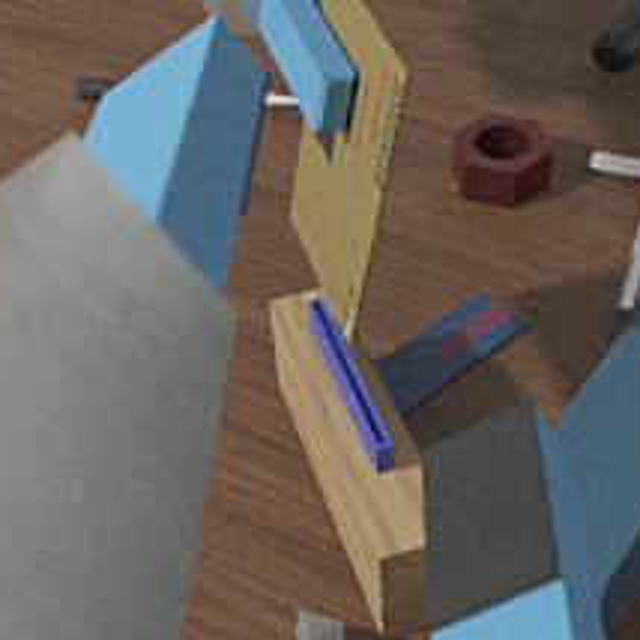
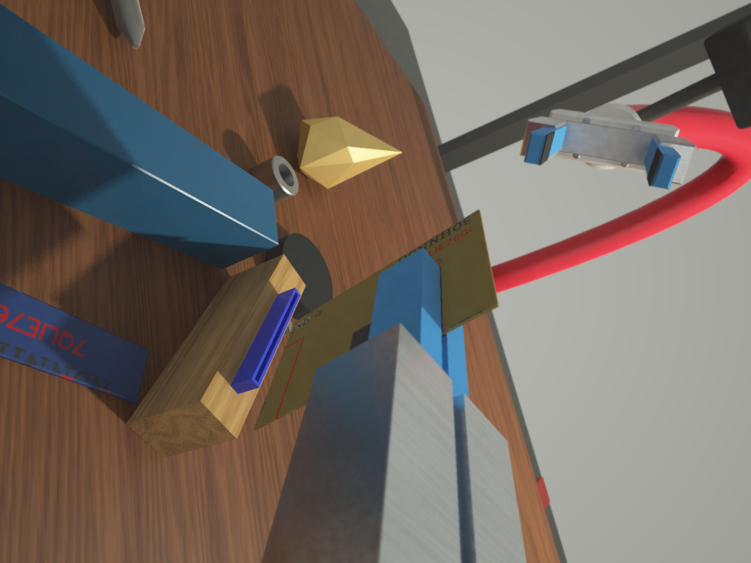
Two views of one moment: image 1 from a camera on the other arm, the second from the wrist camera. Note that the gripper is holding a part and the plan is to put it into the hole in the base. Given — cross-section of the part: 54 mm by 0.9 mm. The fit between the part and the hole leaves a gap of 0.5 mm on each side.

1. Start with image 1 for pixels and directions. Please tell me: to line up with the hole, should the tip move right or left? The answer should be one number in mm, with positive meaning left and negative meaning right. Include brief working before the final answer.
Tip at (319, 278), hole at (347, 368)
Gap along the axis ≈ 9.9 mm
Pushed straight in, it lands at (321, 303)
Its miss has a component of 21.8 px left
Scale that way ≈ 3.6 px/mm
Offset = 21.8 / 3.6 = 6.1 mm
Answer: -6.1
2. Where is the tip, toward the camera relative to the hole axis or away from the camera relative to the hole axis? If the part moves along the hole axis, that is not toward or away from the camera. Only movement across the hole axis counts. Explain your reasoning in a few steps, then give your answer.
Image 1: tip at (319, 278), hole at (347, 368)
Image 2: tip at (277, 369), hole at (279, 331)
Let g be the gap along the axis, d the offset away from image 1's camera, and s the offset to the right in image 1
s ≈ -6.1 mm
In image 1 it looks 25.6 mm out along the axis: 0.68 g + 0.74 d + 0.01 s = 25.6
In image 2 it looks -4.9 mm out along the axis: 0.83 g - 0.54 d - 0.15 s = -4.9
Solving: g = 9.7 mm, d = 25.7 mm
Answer: away
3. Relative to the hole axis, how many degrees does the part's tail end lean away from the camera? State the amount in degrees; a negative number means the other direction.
0
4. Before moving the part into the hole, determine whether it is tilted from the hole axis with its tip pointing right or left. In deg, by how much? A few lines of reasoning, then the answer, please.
Tip at (319, 278)
50 mm back along its center line: (345, 134)
If it were straight, that would be at (308, 135)
The difference has a component of 36.1 px right
At about 3.96 px/mm, that's 36.1 / 3.96 = 9.1 mm
Its tail end leans asin(9.1 / 50) = 10° that way, so its tip points left
Answer: left, 10°
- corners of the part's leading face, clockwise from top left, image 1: (291, 220), (294, 220), (351, 342), (348, 343)
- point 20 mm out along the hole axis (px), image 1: (344, 316)
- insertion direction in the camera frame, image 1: [0.10, 0.73, 0.68]
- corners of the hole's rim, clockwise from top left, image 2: (295, 292), (298, 295), (258, 381), (255, 377)
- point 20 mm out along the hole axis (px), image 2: (319, 317)
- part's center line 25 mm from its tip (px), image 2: (329, 340)
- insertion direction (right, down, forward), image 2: [-0.87, 0.32, 0.37]
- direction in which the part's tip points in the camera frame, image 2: [-0.78, 0.47, 0.40]
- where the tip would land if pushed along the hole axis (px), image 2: (255, 376)
